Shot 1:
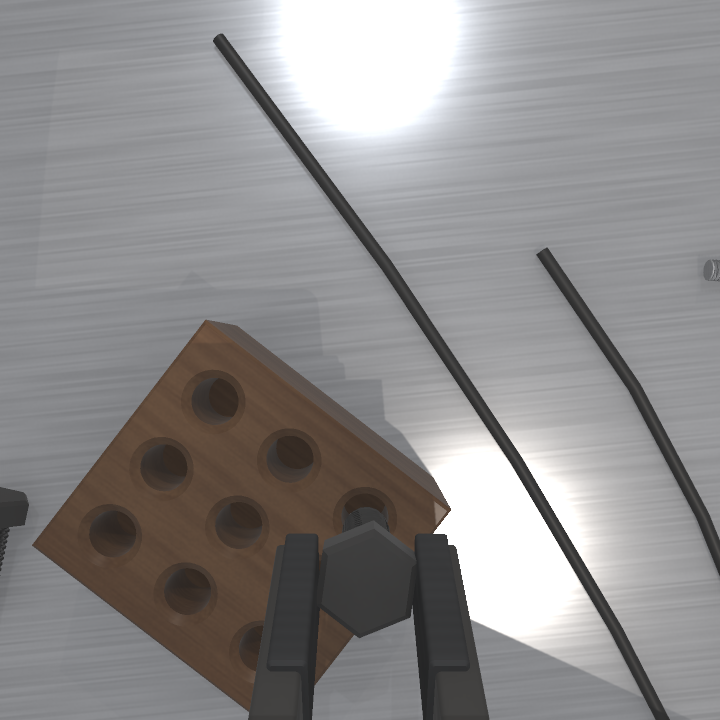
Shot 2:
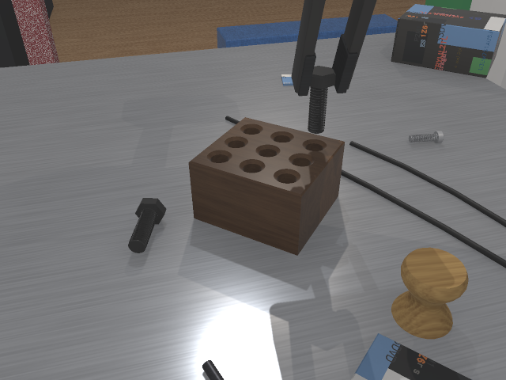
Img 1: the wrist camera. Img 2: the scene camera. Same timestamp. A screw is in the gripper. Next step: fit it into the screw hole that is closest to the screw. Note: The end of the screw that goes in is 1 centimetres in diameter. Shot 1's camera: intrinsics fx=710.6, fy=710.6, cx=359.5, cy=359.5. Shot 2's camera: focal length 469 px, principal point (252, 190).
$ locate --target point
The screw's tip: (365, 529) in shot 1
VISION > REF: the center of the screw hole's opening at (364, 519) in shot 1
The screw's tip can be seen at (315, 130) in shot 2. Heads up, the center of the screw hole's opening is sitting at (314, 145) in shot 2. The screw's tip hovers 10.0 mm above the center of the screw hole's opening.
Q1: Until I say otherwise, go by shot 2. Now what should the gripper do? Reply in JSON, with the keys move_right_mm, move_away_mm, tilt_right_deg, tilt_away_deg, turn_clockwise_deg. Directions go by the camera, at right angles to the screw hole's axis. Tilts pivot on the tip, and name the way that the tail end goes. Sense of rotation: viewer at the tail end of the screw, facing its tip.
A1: {"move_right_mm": -0.1, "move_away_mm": -0.2, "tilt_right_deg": 0, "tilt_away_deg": 0, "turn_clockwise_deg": 0}
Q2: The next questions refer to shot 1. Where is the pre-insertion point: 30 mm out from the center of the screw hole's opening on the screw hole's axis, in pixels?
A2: (365, 558)
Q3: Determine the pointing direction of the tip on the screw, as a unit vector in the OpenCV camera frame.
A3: [0.01, -0.01, 1.00]
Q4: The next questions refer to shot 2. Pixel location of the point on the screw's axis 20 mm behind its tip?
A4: (318, 98)
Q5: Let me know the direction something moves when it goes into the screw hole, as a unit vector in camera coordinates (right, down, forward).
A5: [0.00, 0.82, 0.57]
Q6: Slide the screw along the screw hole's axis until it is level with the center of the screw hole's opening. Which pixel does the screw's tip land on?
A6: (314, 144)
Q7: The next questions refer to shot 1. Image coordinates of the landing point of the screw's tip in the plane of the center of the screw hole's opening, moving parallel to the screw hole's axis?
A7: (365, 518)
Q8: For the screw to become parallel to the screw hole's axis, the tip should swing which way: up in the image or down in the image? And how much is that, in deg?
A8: 0°
